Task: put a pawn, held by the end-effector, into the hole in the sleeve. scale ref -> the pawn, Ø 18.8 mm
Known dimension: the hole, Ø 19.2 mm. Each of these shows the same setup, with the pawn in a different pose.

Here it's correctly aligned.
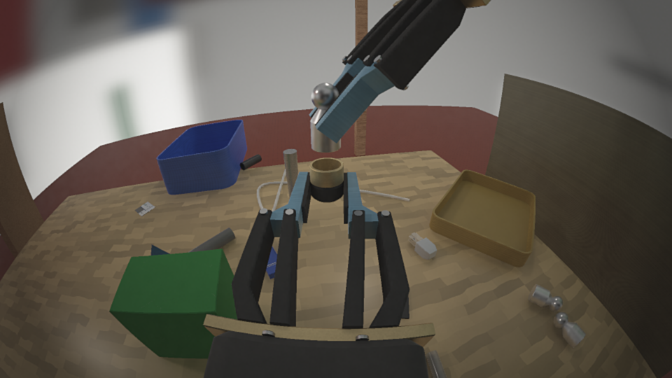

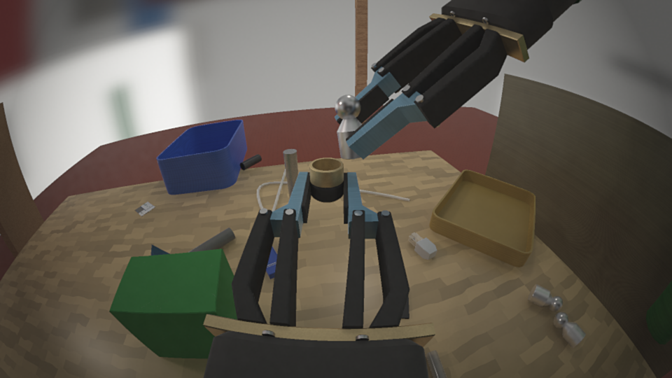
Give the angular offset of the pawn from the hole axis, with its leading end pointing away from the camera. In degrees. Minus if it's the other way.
-11
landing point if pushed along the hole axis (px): (354, 161)

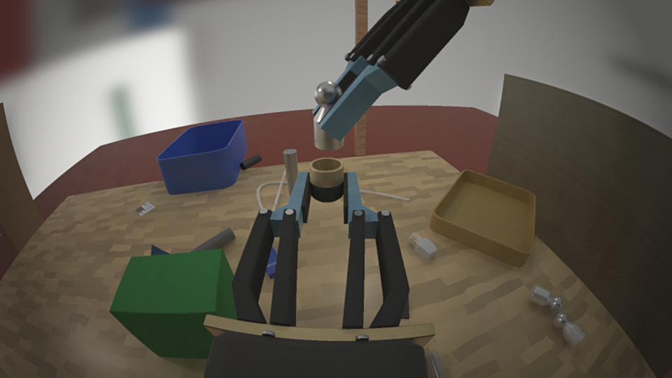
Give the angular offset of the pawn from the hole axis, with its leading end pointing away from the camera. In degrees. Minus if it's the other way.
2
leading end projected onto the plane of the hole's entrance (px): (329, 163)

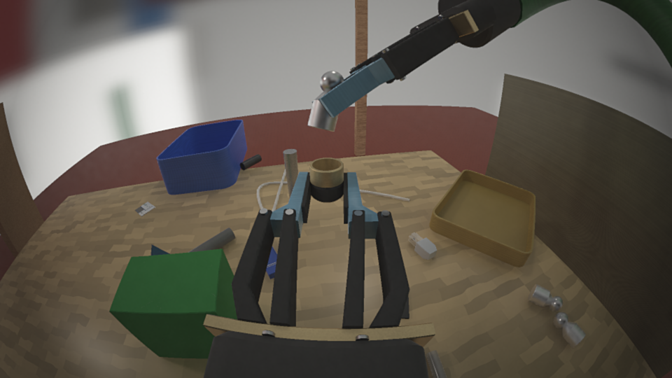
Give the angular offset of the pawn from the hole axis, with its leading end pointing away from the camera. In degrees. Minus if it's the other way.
-16
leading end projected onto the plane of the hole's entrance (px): (321, 155)

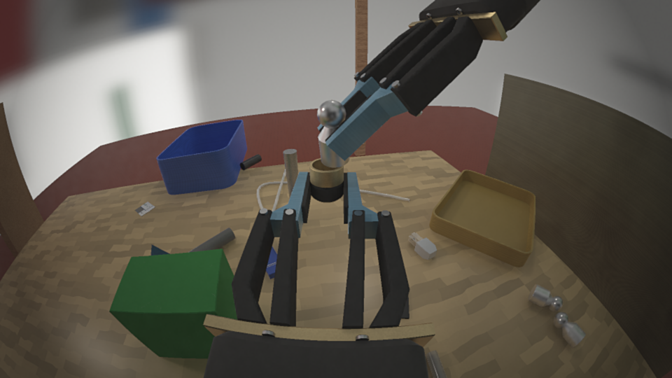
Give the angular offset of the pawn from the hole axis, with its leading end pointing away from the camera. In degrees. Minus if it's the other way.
12
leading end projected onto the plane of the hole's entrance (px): (335, 163)
